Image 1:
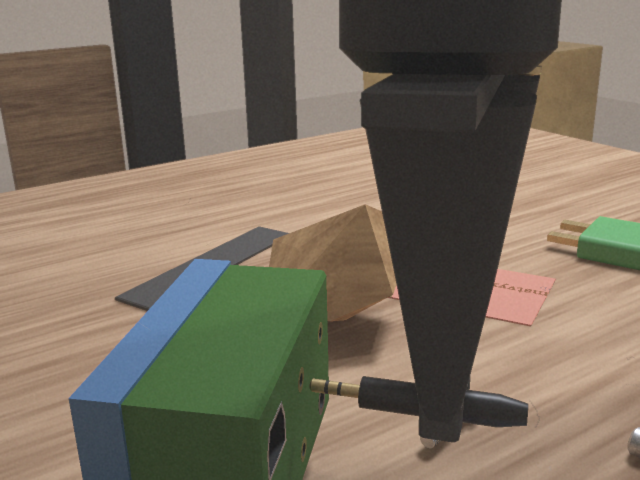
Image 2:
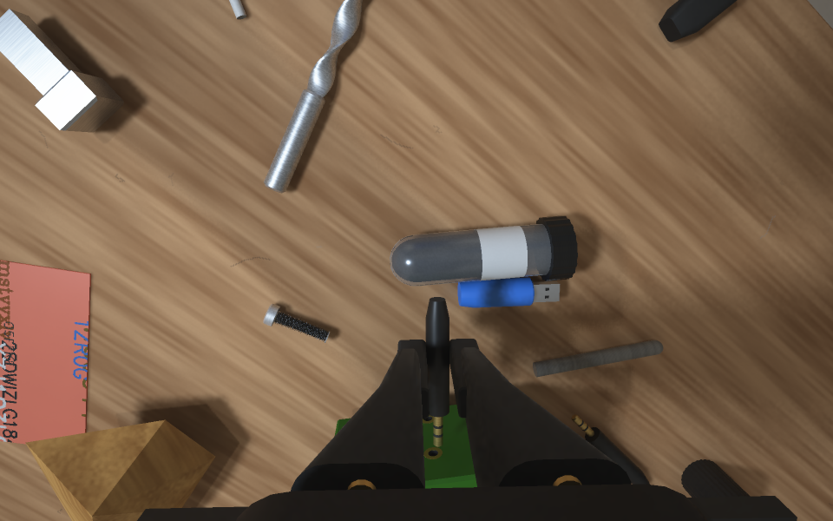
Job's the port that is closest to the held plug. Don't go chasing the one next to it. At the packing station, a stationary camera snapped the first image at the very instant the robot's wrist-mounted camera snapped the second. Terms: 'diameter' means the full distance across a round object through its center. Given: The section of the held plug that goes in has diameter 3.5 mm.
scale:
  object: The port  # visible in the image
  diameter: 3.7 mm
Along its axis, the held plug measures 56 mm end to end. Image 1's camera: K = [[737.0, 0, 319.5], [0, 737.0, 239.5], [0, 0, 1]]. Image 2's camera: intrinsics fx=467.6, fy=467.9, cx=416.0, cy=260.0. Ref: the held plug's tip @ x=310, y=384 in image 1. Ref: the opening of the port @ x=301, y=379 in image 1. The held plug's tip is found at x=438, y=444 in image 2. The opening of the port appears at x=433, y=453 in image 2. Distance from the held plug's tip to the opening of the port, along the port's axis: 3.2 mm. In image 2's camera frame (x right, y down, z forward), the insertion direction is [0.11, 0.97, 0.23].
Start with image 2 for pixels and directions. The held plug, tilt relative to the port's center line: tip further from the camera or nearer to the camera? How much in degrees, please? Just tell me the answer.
0°
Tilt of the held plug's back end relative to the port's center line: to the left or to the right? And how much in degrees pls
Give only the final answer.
Right, 5°
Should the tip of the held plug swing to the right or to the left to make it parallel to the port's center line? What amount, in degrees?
Right, 5°
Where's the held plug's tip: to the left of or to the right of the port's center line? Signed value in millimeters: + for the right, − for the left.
2.2
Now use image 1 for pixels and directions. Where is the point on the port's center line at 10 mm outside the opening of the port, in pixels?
x=337, y=383
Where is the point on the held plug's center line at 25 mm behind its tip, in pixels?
x=403, y=397
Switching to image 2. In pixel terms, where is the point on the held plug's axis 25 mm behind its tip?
x=437, y=382
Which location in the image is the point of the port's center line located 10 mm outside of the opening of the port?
x=430, y=429
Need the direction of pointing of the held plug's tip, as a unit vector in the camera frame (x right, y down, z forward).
[0.02, 0.97, 0.23]
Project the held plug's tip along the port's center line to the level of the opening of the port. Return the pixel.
x=439, y=452
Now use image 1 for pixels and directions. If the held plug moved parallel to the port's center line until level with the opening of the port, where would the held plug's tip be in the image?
x=299, y=383
